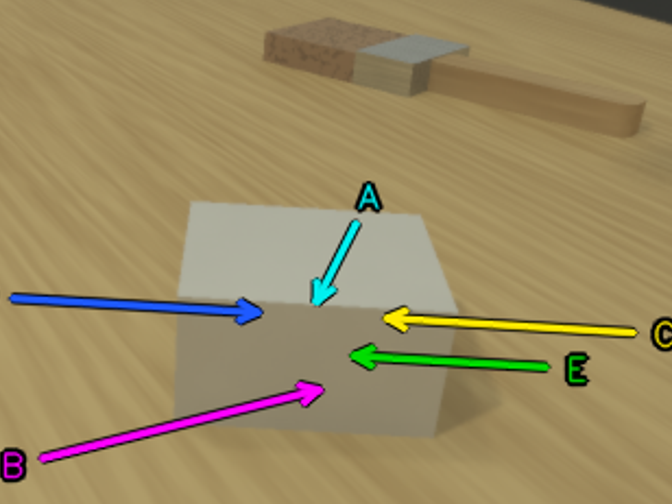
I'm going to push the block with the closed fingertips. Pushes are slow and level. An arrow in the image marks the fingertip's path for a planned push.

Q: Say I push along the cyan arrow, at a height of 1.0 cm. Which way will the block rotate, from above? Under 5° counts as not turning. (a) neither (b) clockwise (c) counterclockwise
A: a
